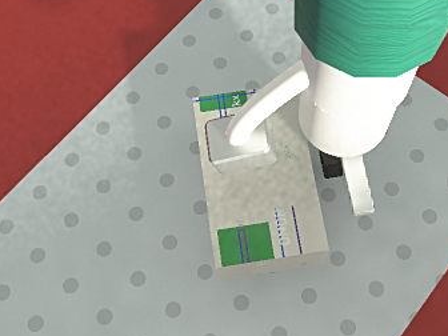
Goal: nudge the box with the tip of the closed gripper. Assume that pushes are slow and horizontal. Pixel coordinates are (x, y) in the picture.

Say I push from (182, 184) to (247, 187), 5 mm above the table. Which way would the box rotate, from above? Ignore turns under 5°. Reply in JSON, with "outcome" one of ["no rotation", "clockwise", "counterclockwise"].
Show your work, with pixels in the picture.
In the picture, it goes mostly right.
The center of mass is at (257, 180). Projected to the push's height, it's at (257, 187).
The push's line passes through the center of mass.
Pushing right, through the center of mass, slides it with almost no turn.
Answer: {"outcome": "no rotation"}
